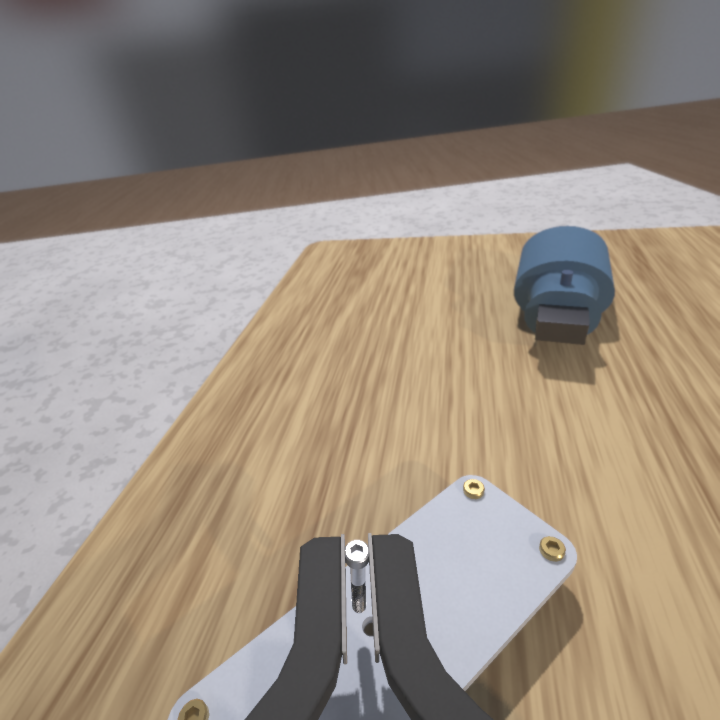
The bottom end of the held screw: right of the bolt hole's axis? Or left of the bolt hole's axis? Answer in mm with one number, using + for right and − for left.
-1.8

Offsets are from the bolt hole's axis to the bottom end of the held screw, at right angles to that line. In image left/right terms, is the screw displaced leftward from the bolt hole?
Yes

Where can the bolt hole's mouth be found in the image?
(371, 626)

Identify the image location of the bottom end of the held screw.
(359, 606)

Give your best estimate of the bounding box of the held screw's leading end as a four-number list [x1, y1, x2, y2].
[351, 599, 366, 613]

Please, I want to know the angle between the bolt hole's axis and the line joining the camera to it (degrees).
24.5 degrees

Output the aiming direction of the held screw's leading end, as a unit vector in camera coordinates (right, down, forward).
[0.03, 0.82, 0.57]

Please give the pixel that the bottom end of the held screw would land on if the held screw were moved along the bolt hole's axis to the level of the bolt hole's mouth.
(363, 626)

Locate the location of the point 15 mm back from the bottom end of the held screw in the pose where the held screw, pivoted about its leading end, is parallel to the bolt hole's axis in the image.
(350, 566)

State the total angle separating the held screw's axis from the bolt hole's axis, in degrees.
4.7 degrees

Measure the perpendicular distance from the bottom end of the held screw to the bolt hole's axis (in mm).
1.8 mm
